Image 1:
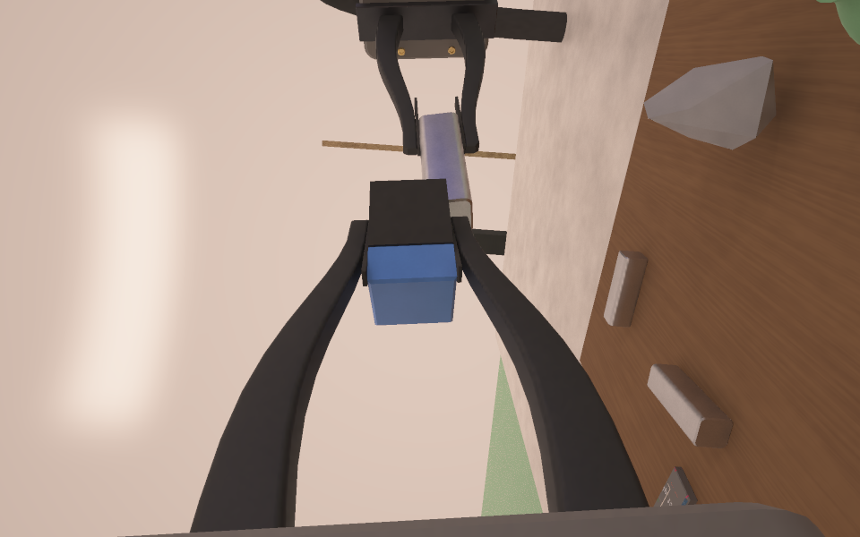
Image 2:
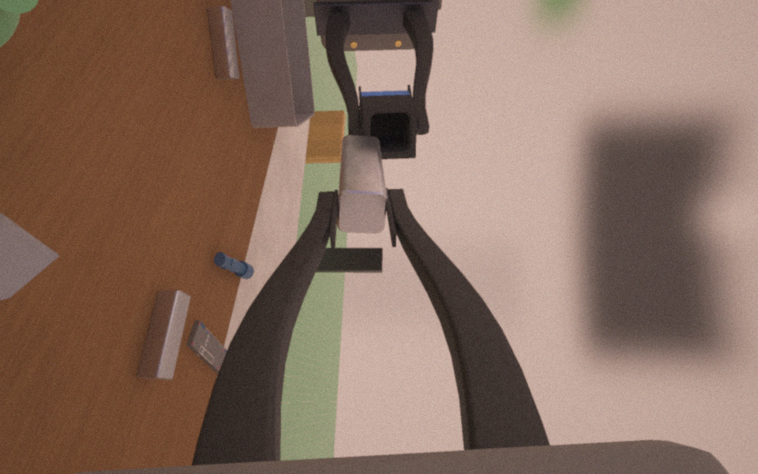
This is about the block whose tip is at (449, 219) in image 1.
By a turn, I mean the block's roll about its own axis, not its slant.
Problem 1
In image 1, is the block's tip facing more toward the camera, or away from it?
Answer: Toward

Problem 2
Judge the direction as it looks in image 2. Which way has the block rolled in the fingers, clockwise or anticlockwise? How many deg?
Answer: Clockwise, 6°

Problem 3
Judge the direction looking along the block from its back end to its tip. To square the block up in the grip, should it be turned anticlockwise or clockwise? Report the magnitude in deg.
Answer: Anticlockwise, 6°
